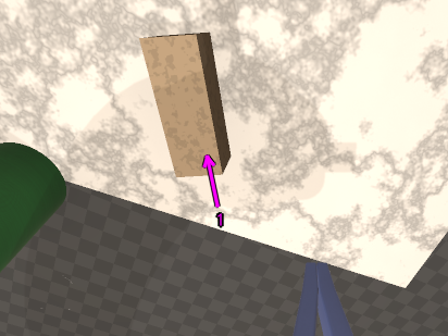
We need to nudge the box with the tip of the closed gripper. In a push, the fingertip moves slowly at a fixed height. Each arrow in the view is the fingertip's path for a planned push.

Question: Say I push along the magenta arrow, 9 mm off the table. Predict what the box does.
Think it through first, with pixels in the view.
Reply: The push goes from (217, 205) to (207, 156).
In the view, it goes mostly up.
The center of mass is at (192, 106).
The push's line passes through the center of mass.
Pushing up, through the center of mass, slides it with almost no turn.
Answer: It slides along with almost no turn.
